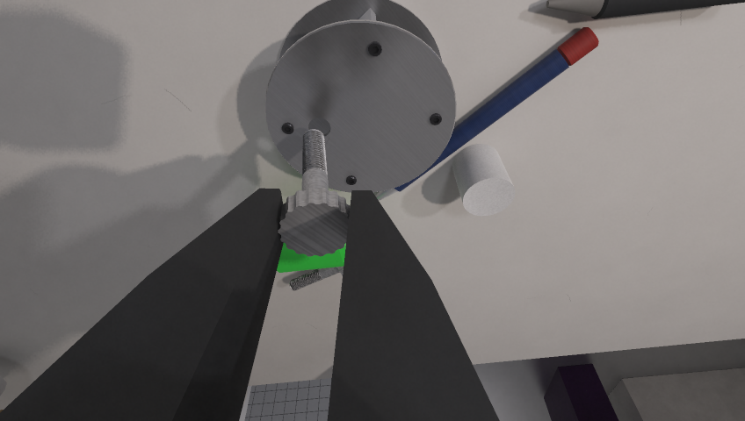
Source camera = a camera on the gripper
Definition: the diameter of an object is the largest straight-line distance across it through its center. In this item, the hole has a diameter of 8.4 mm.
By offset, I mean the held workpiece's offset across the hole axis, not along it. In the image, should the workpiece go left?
No
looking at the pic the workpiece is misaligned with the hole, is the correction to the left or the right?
to the right
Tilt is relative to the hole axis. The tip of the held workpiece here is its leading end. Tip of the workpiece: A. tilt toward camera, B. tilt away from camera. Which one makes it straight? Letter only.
A
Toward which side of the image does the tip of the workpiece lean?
Left
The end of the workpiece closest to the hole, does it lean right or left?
It leans left.
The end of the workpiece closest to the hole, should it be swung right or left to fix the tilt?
It should be swung right.
